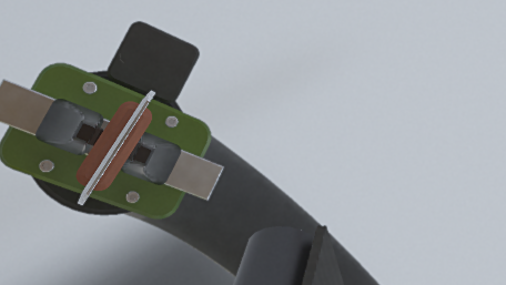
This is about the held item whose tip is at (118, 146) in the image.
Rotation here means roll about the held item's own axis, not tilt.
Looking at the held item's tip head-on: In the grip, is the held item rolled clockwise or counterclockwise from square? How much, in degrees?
Clockwise, 4.7°

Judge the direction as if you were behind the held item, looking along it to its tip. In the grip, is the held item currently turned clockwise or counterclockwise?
Counterclockwise

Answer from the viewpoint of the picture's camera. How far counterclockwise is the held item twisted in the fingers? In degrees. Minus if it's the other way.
-4.7

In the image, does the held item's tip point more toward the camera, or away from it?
Toward
